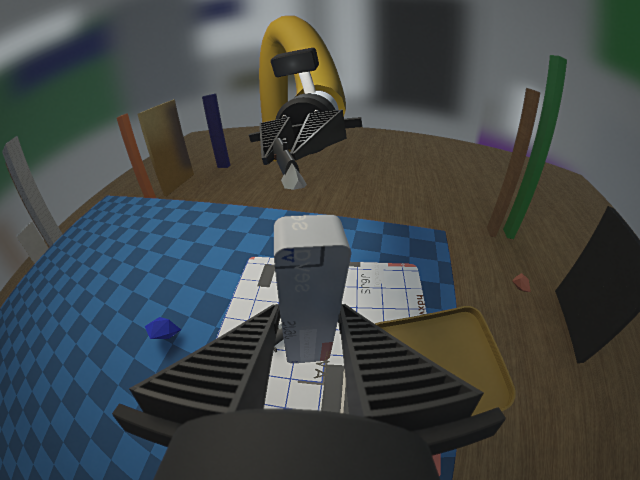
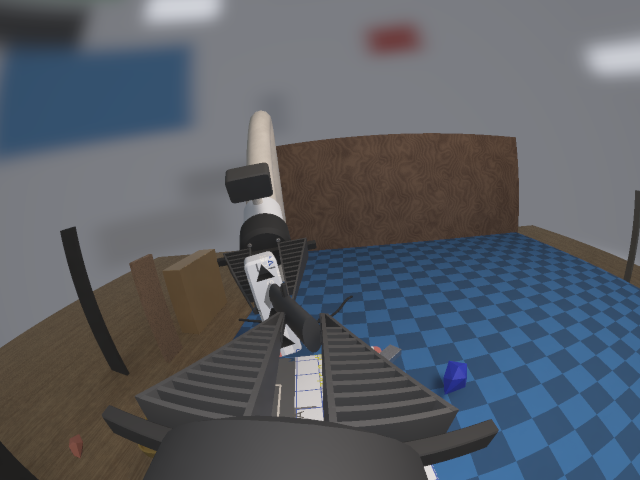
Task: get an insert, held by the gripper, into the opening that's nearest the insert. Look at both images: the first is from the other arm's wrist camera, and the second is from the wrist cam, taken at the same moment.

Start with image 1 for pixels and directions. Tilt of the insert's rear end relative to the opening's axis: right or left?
Left
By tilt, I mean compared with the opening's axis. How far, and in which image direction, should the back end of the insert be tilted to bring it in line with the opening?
10° to the right
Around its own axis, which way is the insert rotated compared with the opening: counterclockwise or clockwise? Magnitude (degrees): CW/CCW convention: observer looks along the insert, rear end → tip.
3° clockwise
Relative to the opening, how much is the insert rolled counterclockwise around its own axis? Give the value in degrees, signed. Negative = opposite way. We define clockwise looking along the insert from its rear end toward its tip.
-3
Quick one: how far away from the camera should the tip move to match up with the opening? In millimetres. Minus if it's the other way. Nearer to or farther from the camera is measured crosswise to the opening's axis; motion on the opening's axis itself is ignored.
+3.1
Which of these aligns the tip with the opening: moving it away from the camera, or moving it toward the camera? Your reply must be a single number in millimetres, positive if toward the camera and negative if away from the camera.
-3.1
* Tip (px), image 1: (298, 185)
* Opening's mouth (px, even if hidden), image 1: (305, 237)
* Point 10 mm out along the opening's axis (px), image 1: (303, 224)
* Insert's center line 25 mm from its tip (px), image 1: (289, 169)
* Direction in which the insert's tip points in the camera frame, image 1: [0.31, 0.62, -0.73]
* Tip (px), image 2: (269, 289)
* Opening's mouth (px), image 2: (264, 274)
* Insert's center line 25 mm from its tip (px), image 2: (281, 303)
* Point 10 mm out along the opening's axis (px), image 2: (265, 278)
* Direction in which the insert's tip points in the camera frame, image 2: [-0.47, -0.14, 0.87]
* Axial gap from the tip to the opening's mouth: 43.5 mm
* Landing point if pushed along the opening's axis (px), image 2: (263, 271)
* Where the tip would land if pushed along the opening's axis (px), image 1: (305, 232)
